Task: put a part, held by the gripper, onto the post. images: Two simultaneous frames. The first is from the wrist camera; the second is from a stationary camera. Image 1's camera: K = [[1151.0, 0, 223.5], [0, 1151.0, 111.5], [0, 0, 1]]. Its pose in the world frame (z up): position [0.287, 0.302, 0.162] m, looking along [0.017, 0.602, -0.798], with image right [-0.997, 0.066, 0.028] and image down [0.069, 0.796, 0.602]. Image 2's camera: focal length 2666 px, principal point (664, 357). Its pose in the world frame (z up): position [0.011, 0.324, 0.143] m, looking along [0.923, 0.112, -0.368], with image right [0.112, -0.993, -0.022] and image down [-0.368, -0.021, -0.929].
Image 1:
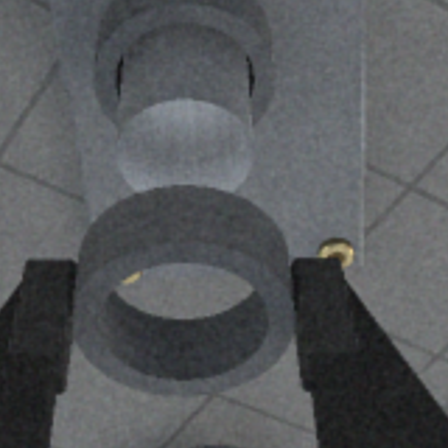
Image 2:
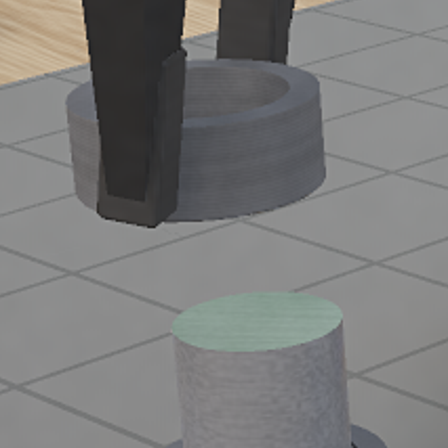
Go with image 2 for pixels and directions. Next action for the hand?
Shift the part 5.0 mm to the right and 2.2 mm nearer to the camera. Then slide it straight on.
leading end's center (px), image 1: (184, 263)
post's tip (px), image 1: (185, 155)
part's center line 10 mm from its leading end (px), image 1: (184, 318)
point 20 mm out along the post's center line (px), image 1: (185, 251)
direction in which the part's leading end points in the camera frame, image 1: [-0.03, -0.60, 0.80]
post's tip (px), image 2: (257, 320)
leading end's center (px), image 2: (201, 183)
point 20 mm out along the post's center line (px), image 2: (243, 158)
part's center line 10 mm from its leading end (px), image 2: (194, 100)
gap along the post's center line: 16.7 mm
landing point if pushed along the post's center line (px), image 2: (213, 317)
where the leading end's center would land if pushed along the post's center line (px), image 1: (184, 183)
